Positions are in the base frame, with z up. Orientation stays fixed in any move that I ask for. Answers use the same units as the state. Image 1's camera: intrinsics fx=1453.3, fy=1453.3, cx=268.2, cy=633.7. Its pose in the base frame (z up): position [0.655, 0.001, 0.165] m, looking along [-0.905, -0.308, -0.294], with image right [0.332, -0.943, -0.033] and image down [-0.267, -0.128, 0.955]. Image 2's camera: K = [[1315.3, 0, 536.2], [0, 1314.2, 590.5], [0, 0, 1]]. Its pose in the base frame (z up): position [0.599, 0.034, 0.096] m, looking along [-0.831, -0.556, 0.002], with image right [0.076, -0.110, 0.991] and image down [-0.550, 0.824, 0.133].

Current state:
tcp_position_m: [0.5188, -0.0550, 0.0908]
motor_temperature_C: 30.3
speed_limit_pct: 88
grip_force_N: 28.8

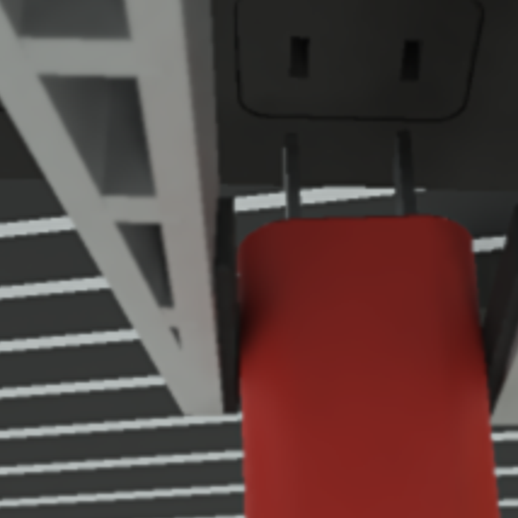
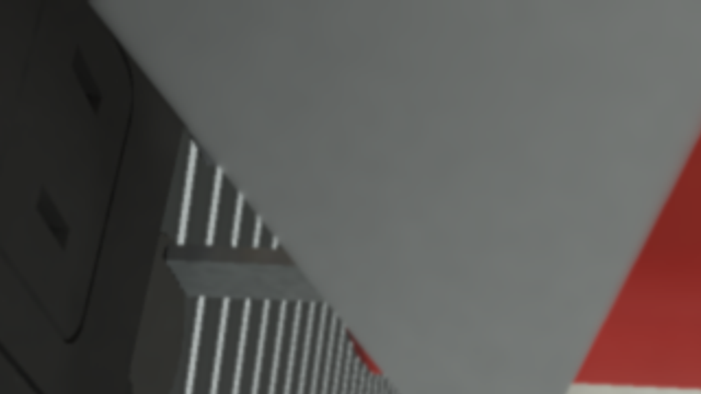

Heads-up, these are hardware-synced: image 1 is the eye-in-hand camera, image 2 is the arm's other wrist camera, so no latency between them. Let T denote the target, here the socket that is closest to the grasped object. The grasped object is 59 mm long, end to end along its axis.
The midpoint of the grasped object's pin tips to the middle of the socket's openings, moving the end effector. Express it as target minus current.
[0.0048, 0.0010, -0.0083]

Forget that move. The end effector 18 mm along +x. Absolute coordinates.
[0.5368, -0.0550, 0.0908]
